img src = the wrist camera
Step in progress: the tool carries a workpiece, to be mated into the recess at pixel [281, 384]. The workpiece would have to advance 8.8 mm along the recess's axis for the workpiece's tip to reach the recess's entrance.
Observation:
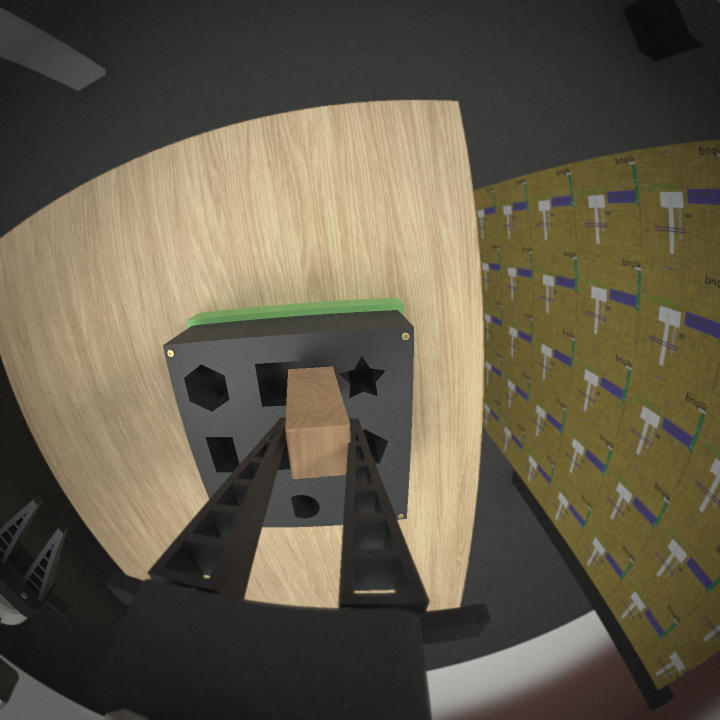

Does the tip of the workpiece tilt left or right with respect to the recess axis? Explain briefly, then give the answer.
Tip at [311, 387]
50 mm back along its center line: [317, 432]
If it were straight, that would be at [306, 432]
The difference has a component of 10.2 px right
At about 2.16 px/mm, that's 10.2 / 2.16 = 4.7 mm
Its tail end leans asin(4.7 / 50) = 5° that way, so its tip points left
Answer: left

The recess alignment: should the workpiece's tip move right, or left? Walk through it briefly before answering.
Tip at [311, 387], recess at [281, 384]
Gap along the axis ≈ 8.8 mm
Pushed straight in, it lands at [312, 381]
Its miss has a component of 29.7 px right
Scale that way ≈ 1.6 px/mm
Offset = 29.7 / 1.6 = 18.6 mm
Answer: left

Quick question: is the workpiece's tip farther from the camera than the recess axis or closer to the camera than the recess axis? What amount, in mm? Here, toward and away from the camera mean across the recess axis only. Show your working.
Tip at [311, 387], recess at [281, 384]
Gap along the axis ≈ 8.8 mm
Pushed straight in, it lands at [312, 381]
Its miss has a component of 9.9 px closer to the camera
Scale that way ≈ 1.45 px/mm
Offset = 9.9 / 1.45 = 6.8 mm
Answer: closer, 6.8 mm

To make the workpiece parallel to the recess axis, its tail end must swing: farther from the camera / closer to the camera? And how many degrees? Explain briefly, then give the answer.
Tip at [311, 387]
50 mm back along its center line: [317, 432]
If it were straight, that would be at [306, 432]
The difference has a component of 2.6 px closer to the camera
At about 1.81 px/mm, that's 2.6 / 1.81 = 1.4 mm
Its tail end leans asin(1.4 / 50) = 2° that way, so its tip points farther from the camera
Answer: farther, 2°

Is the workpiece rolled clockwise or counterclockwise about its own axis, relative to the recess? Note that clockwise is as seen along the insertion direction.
clockwise

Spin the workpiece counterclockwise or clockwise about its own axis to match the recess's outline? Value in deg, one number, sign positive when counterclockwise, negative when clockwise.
+2

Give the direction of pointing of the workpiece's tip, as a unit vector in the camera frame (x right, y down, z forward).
[-0.18, -0.34, 0.92]

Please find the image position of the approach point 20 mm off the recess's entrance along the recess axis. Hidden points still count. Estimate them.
[276, 398]

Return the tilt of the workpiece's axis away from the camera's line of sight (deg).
25°

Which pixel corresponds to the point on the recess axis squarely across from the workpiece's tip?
[279, 390]

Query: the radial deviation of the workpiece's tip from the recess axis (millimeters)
19.8 mm
